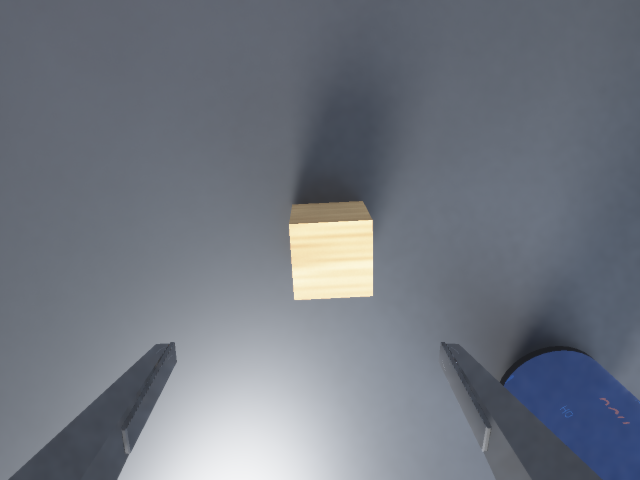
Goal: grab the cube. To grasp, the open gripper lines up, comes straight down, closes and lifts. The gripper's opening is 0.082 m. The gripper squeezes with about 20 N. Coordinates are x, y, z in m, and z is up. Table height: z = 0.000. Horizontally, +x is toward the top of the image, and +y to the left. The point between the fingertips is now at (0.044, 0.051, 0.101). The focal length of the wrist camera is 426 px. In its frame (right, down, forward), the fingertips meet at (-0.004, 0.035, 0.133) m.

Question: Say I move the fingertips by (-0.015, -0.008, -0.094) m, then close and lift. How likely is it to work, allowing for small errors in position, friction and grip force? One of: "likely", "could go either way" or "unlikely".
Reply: could go either way
